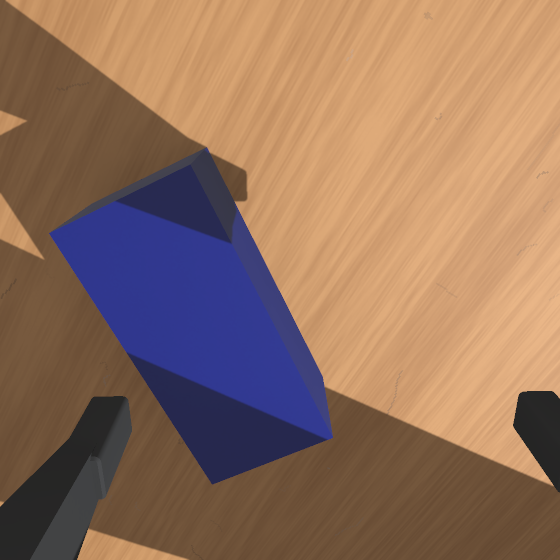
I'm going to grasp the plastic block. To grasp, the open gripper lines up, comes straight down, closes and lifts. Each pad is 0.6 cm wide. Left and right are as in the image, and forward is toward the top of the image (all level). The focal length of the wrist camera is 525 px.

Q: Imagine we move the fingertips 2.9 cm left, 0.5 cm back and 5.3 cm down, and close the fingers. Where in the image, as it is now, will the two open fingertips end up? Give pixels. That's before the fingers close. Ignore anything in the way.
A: [80, 326] and [343, 323]

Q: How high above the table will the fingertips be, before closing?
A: 1.9 cm

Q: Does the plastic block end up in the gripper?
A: Yes.

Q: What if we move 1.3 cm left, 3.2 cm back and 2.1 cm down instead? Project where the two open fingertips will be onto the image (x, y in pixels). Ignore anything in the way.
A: [115, 470] and [416, 466]

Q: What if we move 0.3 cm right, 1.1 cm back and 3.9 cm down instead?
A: [179, 364] and [461, 361]
